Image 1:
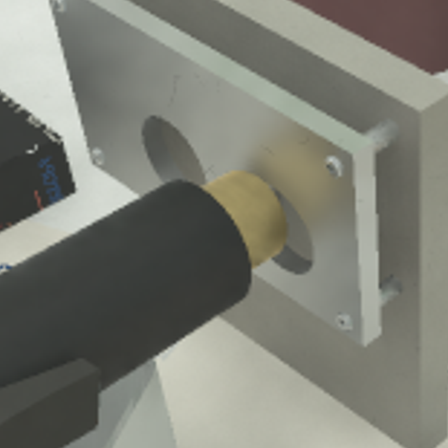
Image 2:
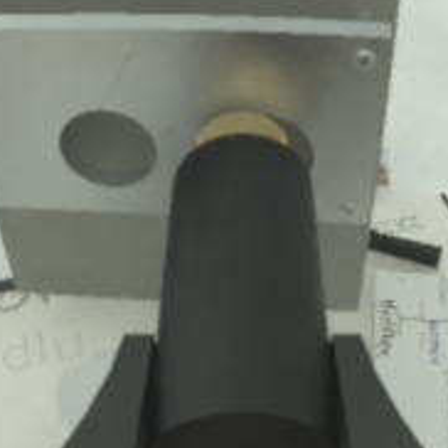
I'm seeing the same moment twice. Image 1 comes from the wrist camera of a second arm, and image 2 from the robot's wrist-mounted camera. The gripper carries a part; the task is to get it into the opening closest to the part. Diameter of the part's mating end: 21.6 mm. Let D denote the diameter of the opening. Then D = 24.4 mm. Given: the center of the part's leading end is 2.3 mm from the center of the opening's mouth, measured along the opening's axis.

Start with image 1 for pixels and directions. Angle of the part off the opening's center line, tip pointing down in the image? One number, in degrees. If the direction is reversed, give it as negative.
1
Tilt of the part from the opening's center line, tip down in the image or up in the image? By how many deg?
Down, 1 degree
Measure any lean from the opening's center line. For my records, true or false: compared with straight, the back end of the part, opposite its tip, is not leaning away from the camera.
True
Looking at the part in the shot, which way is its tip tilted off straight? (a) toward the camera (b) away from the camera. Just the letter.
b
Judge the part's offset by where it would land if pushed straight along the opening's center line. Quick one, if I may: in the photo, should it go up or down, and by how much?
Down, 6.0 mm
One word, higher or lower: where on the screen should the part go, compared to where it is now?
lower
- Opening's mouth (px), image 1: [277, 229]
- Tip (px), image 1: [255, 212]
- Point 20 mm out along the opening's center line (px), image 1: [213, 270]
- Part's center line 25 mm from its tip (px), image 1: [177, 258]
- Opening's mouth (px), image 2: [262, 155]
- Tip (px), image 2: [242, 149]
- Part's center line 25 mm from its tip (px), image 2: [242, 214]
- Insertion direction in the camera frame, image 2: [0.09, -0.73, 0.68]
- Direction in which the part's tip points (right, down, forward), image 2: [0.02, -0.65, 0.76]
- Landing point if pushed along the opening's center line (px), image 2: [243, 142]
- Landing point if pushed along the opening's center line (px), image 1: [262, 207]
